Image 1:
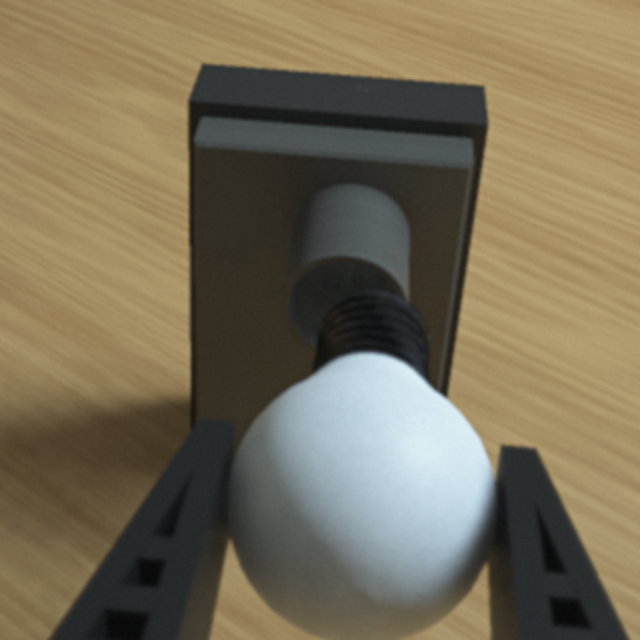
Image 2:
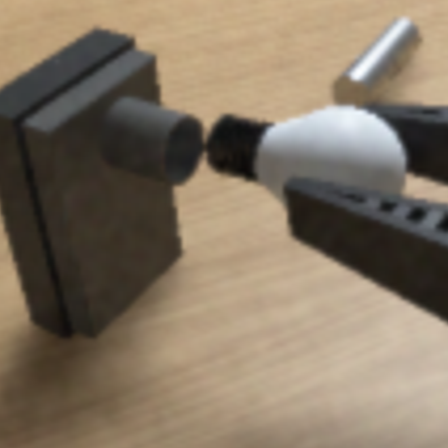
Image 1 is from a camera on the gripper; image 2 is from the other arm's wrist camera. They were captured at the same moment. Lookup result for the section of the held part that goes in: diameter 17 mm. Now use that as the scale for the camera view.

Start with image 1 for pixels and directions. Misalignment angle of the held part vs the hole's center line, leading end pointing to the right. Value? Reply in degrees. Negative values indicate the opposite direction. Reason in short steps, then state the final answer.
Leading end at [373, 335]
50 mm back along its center line: [354, 582]
If it were straight, that would be at [359, 600]
The difference has a component of 5.7 px to the left
At about 8.82 px/mm, that's 5.7 / 8.82 = 0.6 mm
Its tail end leans asin(0.6 / 50) = 1° that way, so its leading end points to the right
Final answer: 1
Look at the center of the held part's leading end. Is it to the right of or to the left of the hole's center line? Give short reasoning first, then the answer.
Leading end at [373, 335], hole at [343, 309]
Gap along the axis ≈ 9.8 mm
Pushed straight in, it lands at [375, 298]
Its miss has a component of 31.2 px to the right
Scale that way ≈ 6.34 px/mm
Offset = 31.2 / 6.34 = 4.9 mm
Final answer: Right
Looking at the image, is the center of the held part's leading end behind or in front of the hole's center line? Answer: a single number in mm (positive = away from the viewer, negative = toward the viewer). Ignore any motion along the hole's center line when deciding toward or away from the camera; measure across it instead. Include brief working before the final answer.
Image 1: leading end at [373, 335], hole at [343, 309]
Image 2: leading end at [222, 143], hole at [183, 151]
Let g be the gap along the axis, d the offset away from image 1's camera, and s the offset to the right in image 1
s ≈ 4.9 mm
In image 1 it looks 3.6 mm out along the axis: 0.59 g + 0.81 d - 0.02 s = 3.6
In image 2 it looks 9.3 mm out along the axis: 0.84 g + 0.36 d + 0.42 s = 9.3
Solving: g = 9.7 mm, d = -2.5 mm
Final answer: -2.5
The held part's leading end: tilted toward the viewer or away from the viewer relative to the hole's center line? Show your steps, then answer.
Leading end at [373, 335]
50 mm back along its center line: [354, 582]
If it were straight, that would be at [359, 600]
The difference has a component of 17.4 px toward the viewer
At about 5.94 px/mm, that's 17.4 / 5.94 = 2.9 mm
Its tail end leans asin(2.9 / 50) = 3° that way, so its leading end points away from the viewer
Final answer: Away
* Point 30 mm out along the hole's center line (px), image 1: [331, 437]
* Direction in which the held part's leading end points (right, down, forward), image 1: [0.10, -0.50, 0.86]
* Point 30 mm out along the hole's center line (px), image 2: [276, 179]
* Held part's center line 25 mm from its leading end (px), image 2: [300, 162]
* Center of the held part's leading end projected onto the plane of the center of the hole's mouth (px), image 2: [193, 134]
